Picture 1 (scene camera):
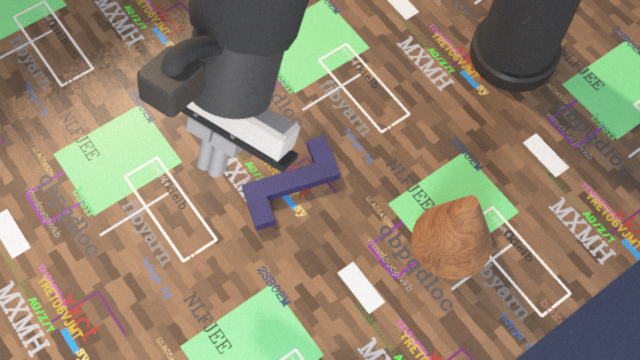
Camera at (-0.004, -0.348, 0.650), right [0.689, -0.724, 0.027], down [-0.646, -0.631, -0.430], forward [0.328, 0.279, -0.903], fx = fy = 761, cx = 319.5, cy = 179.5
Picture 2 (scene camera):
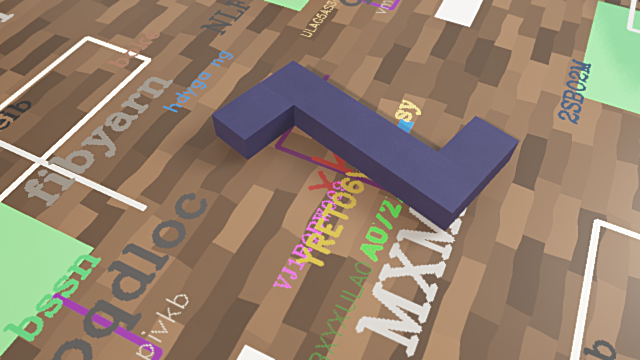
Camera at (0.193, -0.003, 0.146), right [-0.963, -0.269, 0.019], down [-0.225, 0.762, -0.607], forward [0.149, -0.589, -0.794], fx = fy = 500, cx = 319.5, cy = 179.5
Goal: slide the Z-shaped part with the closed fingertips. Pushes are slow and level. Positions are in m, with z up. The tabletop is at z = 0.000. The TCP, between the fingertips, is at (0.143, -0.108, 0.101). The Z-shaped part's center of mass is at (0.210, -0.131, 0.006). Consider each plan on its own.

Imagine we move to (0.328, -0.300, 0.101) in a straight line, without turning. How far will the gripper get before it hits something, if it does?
All the way

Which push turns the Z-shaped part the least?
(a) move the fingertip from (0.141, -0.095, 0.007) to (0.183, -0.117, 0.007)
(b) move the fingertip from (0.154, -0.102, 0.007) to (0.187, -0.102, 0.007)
(a)

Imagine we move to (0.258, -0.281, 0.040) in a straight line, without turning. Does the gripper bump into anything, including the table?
Yes.

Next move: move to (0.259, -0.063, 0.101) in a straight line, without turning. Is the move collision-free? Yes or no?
Yes

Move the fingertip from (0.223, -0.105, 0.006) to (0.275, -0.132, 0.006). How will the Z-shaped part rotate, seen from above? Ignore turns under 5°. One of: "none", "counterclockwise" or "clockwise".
clockwise

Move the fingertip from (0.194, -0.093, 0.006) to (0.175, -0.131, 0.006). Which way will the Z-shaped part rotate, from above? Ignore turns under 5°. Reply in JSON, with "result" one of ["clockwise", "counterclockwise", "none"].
{"result": "counterclockwise"}

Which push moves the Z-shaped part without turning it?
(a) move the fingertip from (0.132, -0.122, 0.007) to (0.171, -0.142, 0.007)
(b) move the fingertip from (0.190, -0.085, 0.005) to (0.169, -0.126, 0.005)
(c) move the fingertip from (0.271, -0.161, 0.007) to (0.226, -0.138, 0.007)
(c)

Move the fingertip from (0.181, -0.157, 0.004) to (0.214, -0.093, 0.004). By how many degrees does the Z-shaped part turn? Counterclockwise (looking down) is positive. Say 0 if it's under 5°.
-53

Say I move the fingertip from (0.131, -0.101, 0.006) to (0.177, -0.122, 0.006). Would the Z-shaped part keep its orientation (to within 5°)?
Yes
